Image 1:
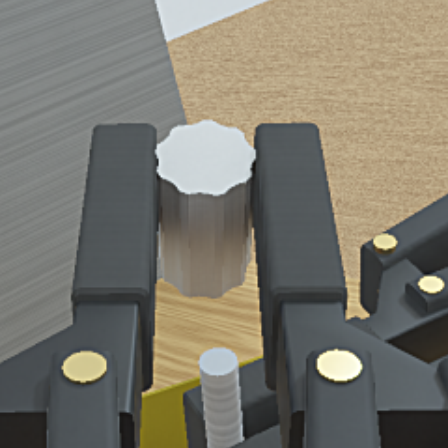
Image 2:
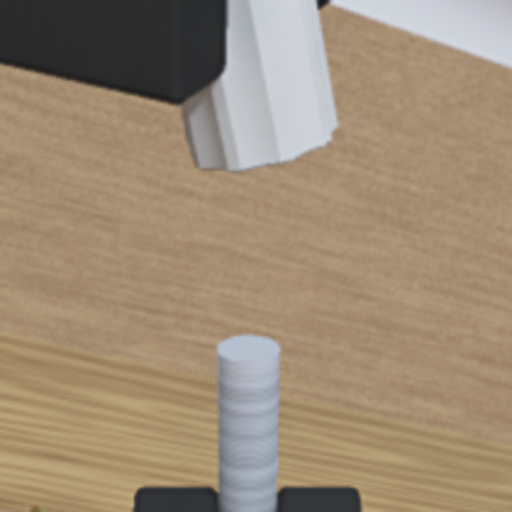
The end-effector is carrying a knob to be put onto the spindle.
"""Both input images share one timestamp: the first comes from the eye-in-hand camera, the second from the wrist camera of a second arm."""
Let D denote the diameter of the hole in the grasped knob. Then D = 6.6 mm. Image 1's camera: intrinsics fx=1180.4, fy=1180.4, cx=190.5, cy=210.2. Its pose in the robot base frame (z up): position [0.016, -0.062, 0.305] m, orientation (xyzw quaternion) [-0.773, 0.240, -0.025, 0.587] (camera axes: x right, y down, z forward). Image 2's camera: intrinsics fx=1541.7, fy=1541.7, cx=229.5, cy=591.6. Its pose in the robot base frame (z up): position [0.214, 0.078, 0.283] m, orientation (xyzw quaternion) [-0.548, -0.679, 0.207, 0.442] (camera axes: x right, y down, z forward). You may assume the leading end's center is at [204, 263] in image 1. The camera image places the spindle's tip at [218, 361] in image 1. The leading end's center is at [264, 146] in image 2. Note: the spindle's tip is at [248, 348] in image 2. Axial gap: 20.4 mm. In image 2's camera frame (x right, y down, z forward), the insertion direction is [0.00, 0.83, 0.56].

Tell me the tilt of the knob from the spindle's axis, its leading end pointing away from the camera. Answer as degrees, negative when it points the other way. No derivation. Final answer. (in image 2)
-2
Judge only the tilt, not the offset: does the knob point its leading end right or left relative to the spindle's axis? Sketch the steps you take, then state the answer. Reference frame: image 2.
Leading end at [264, 146]
10 mm back along its center line: [242, 37]
If it were straight, that would be at [265, 35]
The difference has a component of 23.4 px left
At about 11.18 px/mm, that's 23.4 / 11.18 = 2.1 mm
Its tail end leans asin(2.1 / 10) = 12° that way, so its leading end points right
Final answer: right
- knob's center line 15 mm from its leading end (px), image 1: [204, 199]
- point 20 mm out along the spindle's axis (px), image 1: [210, 269]
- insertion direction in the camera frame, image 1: [0.08, 0.78, 0.62]
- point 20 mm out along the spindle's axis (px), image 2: [249, 151]
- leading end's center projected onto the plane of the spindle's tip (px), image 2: [261, 347]
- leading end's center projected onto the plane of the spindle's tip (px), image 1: [213, 357]
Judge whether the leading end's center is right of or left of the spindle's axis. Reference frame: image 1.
left
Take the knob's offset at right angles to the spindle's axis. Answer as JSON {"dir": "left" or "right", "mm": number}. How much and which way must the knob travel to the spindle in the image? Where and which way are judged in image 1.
{"dir": "right", "mm": 0.8}
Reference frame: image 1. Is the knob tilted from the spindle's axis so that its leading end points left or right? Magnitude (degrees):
3 deg left
